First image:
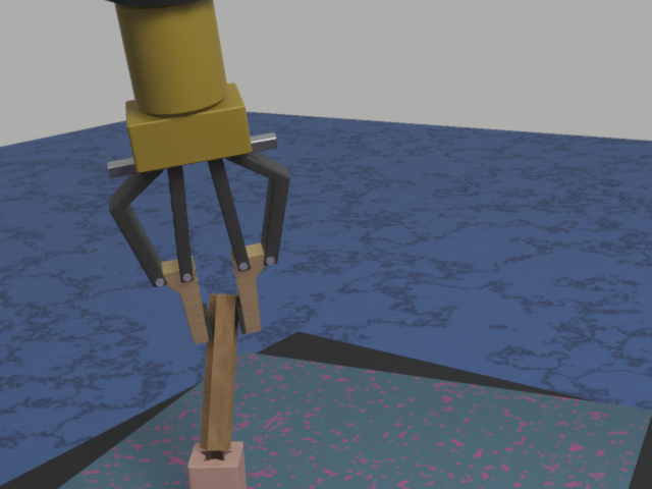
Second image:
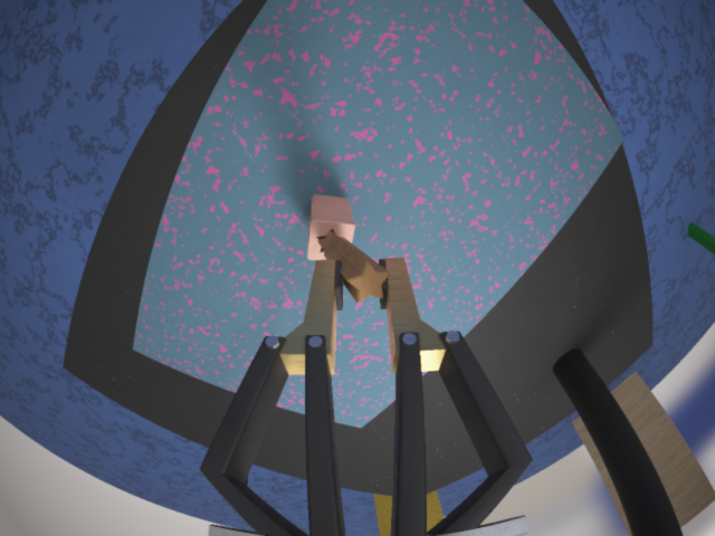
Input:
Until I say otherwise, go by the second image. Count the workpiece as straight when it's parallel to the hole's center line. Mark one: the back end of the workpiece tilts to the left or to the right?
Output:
right

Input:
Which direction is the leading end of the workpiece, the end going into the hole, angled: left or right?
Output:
left

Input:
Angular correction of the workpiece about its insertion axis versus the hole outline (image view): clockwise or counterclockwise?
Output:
clockwise

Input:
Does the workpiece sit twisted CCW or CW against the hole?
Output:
It sits twisted 12° CCW.

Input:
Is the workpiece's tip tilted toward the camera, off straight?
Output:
No.

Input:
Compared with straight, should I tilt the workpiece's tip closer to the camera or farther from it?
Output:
Closer to the camera.
